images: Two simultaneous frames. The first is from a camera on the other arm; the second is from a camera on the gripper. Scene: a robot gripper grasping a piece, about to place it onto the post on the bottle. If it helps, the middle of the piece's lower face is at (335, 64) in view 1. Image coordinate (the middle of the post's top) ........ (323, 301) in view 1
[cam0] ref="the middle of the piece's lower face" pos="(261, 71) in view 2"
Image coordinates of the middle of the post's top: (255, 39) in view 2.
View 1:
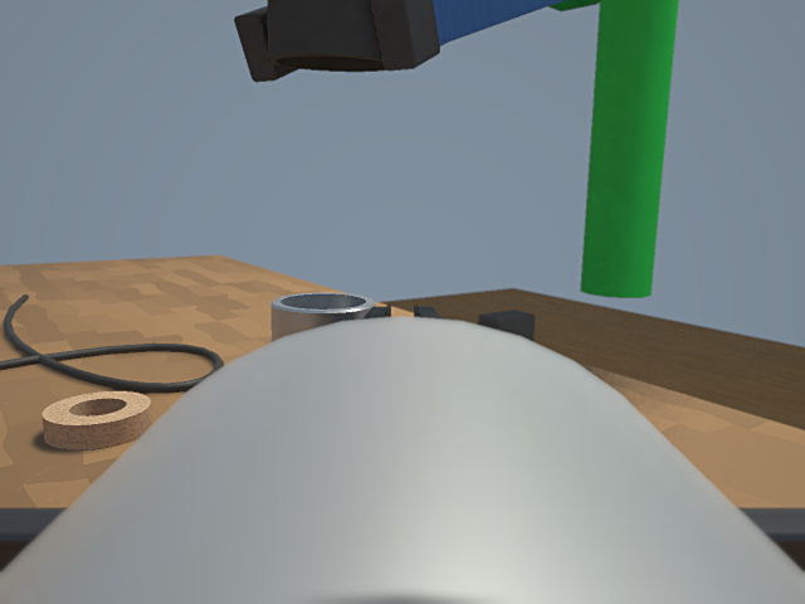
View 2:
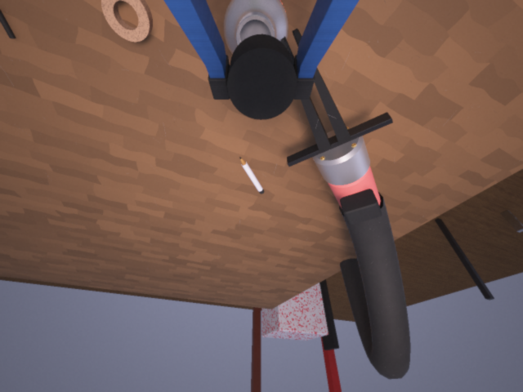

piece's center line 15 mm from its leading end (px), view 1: (335, 4)
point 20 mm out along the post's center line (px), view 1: (323, 232)
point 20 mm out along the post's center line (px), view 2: (254, 47)
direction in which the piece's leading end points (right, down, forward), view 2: [-0.03, -0.77, 0.63]
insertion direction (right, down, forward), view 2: [0.00, -0.75, 0.66]
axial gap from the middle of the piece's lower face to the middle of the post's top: 66 mm
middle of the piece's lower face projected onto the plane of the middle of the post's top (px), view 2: (261, 40)
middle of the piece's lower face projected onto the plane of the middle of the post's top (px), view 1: (335, 302)
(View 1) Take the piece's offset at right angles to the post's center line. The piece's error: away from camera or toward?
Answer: Toward the camera.
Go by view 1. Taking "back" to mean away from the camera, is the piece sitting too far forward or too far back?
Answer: too far forward
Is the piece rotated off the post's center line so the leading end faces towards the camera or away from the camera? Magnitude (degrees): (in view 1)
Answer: away, 2.8°
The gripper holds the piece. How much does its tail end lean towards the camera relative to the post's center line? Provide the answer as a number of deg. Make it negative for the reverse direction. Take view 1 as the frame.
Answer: 2.8
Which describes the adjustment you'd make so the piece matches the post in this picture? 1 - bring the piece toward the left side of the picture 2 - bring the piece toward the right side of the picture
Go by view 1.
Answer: 1
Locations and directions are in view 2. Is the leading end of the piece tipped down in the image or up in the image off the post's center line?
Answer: up
